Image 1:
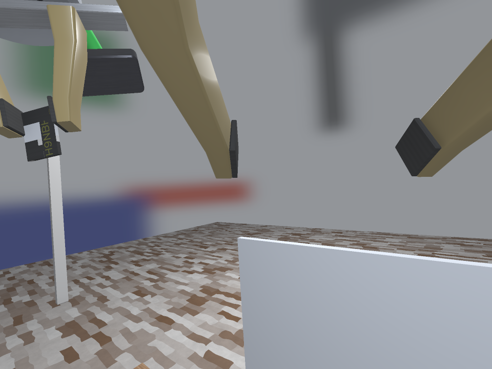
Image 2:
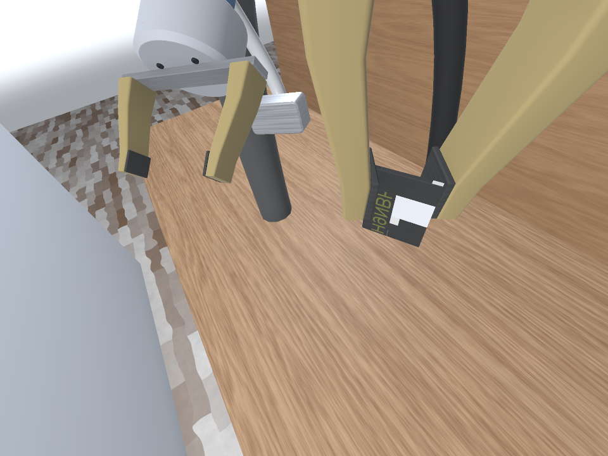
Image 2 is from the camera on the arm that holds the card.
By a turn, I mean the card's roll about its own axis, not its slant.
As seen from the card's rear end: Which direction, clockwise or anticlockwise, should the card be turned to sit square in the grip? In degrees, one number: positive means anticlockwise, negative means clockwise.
29
